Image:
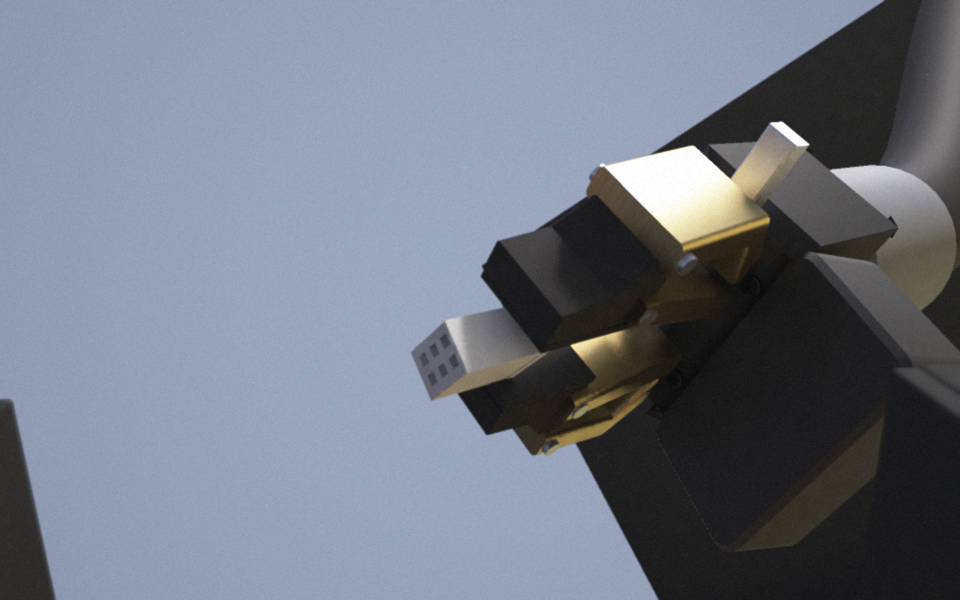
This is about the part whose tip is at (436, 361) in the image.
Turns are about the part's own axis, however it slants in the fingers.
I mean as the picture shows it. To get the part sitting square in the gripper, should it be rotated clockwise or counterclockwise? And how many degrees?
17 degrees counterclockwise
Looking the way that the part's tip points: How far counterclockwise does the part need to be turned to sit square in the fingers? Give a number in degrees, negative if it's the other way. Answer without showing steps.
-17
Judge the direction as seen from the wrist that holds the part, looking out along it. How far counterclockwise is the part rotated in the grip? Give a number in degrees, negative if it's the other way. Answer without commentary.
17
